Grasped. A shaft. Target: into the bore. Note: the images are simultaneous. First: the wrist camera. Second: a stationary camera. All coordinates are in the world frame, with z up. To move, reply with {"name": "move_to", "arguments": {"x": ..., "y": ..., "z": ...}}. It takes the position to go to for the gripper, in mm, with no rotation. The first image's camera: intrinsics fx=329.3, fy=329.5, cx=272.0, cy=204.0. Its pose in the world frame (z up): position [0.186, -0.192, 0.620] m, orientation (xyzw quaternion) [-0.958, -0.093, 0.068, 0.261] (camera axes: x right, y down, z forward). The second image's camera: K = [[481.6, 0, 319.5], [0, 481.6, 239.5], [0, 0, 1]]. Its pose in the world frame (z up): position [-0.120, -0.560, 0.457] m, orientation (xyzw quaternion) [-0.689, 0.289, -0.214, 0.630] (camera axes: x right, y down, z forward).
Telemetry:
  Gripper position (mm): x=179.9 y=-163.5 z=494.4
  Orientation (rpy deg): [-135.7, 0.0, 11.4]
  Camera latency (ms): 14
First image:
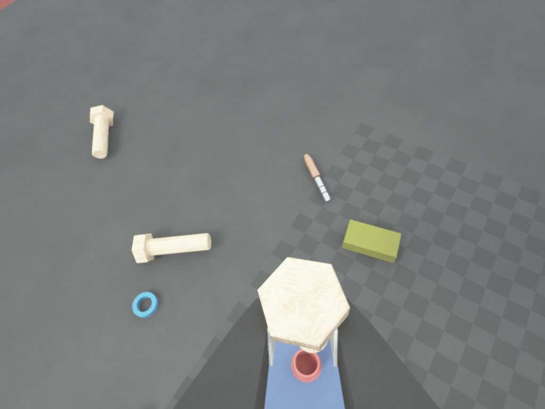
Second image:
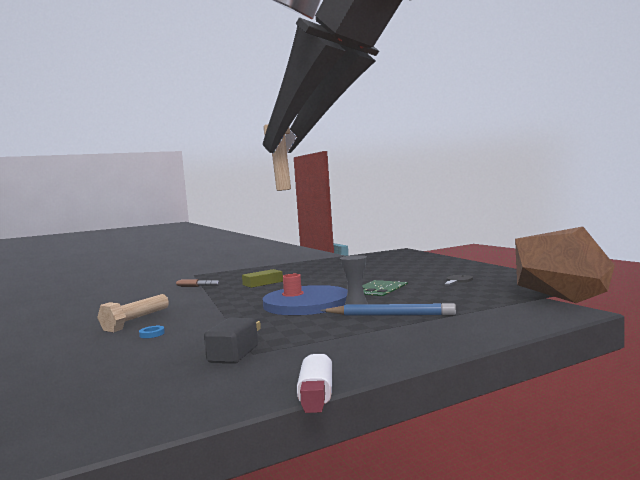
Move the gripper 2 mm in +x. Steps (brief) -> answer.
Now at x=179.9 y=-163.5 z=494.4
Move by x=2.0 y=0.0 z=0.0
x: 179.9 + 2.0 = 181.9
y: -163.5 + 0.0 = -163.5
z: 494.4 + 0.0 = 494.4
Final answer: {"name": "move_to", "arguments": {"x": 181.9, "y": -163.5, "z": 494.4}}
